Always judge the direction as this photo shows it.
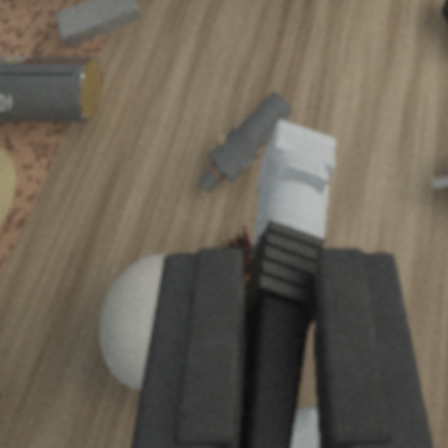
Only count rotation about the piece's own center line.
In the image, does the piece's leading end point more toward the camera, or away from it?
away

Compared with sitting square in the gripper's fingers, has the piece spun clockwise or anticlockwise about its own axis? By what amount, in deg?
17° clockwise
